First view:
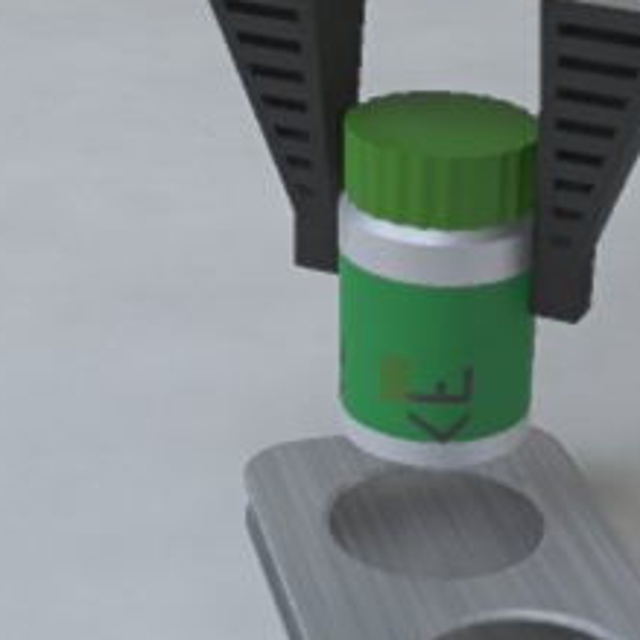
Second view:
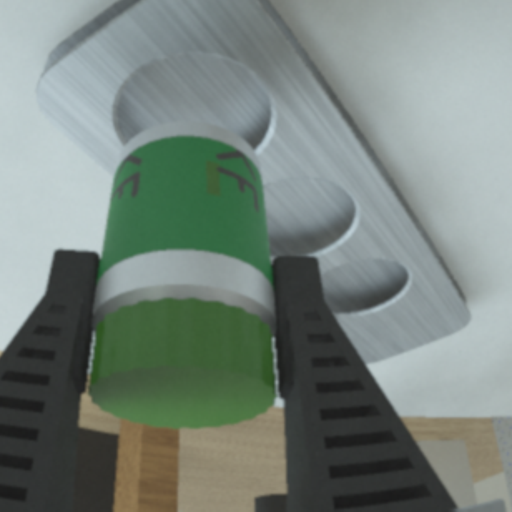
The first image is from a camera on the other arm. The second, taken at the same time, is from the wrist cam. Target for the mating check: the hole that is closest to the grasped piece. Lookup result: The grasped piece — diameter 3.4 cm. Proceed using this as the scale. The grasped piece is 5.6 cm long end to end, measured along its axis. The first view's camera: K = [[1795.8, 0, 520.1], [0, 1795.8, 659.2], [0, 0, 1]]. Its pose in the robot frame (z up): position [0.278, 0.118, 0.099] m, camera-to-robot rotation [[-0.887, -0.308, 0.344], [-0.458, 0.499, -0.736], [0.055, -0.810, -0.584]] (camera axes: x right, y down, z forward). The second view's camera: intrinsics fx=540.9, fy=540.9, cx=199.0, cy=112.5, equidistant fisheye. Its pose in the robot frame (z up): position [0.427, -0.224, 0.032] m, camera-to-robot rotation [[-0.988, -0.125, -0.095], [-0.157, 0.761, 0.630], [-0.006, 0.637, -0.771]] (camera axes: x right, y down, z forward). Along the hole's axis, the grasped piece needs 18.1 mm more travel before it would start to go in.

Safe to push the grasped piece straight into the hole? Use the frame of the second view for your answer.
Yes. It's lined up and straight, so slide it straight in.
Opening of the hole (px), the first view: [437, 517]
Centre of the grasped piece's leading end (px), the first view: [434, 430]
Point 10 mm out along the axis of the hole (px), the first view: [439, 470]
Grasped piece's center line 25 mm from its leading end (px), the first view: [438, 301]
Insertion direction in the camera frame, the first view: [-0.05, 0.81, 0.58]
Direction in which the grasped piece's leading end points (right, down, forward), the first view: [-0.06, 0.81, 0.58]
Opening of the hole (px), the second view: [194, 120]
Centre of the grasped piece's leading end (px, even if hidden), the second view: [188, 170]
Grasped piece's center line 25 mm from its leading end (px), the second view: [185, 257]
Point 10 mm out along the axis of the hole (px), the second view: [193, 147]
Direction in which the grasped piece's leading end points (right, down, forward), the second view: [0.01, -0.63, 0.77]
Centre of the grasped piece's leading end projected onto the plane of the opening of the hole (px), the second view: [189, 120]
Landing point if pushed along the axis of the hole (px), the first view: [431, 516]
